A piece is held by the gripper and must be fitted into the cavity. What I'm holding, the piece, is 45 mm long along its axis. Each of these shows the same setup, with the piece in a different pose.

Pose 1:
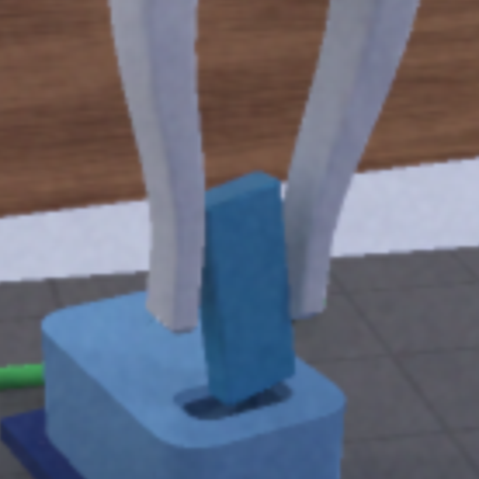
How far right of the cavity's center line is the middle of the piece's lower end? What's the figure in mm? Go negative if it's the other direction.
4.1
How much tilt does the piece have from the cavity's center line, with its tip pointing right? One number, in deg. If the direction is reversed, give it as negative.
6.7
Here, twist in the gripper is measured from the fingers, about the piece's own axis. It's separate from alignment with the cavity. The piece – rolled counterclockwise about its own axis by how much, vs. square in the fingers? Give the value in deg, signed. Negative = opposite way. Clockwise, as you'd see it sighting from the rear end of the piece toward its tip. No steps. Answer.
8.1
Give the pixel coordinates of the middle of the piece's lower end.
(253, 385)
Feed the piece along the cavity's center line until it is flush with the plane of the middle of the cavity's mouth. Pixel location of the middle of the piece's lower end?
(252, 392)
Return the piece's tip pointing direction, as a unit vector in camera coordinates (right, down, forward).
[0.12, 0.81, 0.57]

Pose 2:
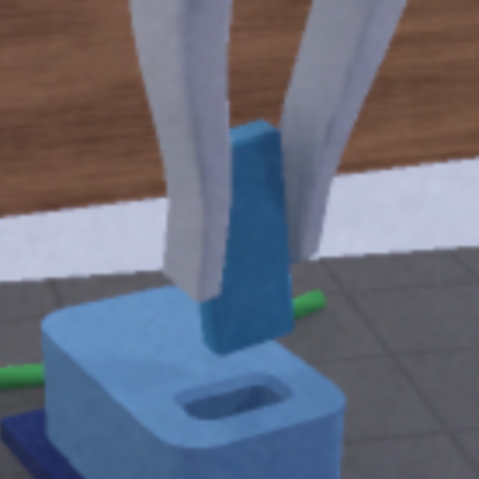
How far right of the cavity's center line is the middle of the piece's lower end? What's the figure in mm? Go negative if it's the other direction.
3.0
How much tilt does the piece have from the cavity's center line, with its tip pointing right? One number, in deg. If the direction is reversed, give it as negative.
6.2
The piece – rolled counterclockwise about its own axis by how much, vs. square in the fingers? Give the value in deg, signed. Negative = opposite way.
-12.4
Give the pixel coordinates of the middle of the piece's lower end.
(249, 338)
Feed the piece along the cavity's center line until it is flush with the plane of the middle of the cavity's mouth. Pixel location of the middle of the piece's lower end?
(247, 386)
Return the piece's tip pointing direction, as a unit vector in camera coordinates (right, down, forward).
[0.11, 0.81, 0.58]
